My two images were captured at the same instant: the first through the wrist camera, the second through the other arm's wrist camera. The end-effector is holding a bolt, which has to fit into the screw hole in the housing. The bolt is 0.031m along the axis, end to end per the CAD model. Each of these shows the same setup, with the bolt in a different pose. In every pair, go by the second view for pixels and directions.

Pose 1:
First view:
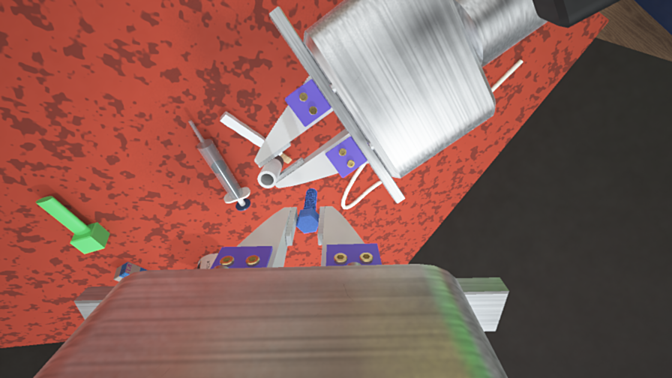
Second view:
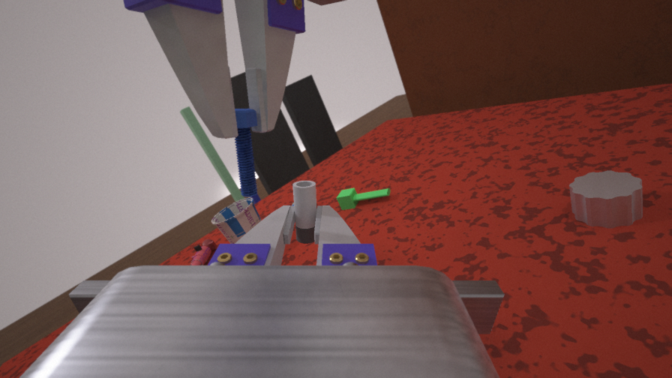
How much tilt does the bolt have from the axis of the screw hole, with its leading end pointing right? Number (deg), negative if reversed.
0
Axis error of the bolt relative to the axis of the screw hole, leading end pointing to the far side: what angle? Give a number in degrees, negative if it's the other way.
+1
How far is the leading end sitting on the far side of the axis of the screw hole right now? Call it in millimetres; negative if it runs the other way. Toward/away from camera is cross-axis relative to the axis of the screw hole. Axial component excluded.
-10.5
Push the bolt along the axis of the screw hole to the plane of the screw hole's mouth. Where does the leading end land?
(249, 197)
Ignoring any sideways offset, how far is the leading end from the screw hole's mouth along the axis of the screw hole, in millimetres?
1.3 mm

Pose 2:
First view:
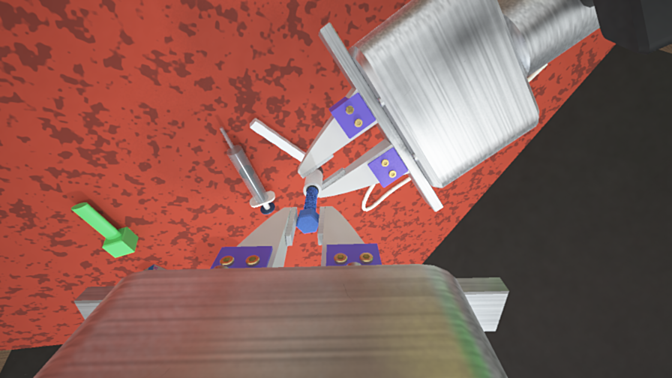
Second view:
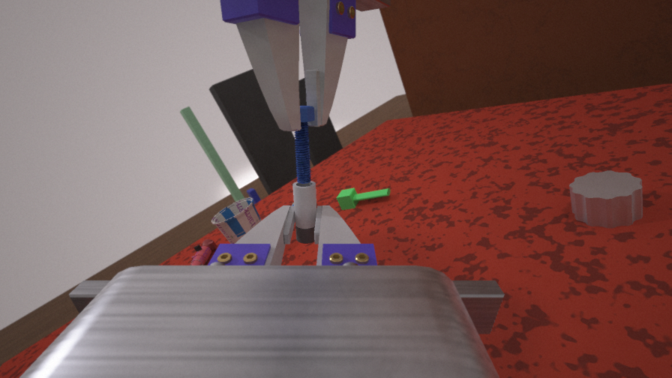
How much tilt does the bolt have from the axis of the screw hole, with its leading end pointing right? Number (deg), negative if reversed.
0
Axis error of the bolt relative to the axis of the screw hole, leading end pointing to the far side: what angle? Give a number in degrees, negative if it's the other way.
0
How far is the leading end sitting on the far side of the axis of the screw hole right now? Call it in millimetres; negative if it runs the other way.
0.0
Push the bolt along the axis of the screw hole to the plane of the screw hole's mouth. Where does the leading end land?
(304, 184)
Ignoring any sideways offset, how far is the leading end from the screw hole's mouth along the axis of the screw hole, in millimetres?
1.1 mm

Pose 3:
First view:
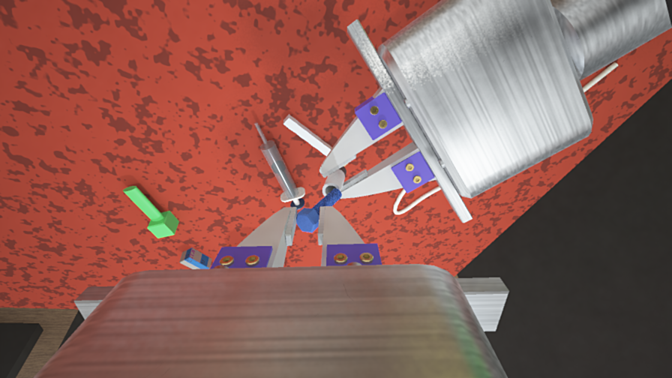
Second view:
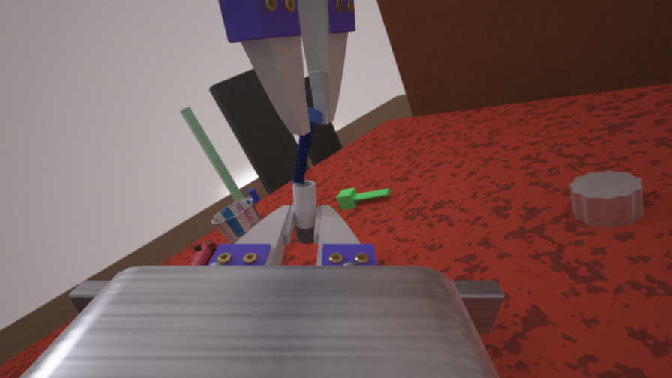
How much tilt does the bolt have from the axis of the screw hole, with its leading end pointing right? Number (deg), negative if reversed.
-12
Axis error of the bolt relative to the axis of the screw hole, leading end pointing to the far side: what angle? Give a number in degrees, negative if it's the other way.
-15
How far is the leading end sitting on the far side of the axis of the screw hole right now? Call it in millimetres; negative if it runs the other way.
-2.0
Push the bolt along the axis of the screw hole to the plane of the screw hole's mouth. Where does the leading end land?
(298, 185)
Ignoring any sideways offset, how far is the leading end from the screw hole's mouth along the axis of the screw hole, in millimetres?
1.0 mm
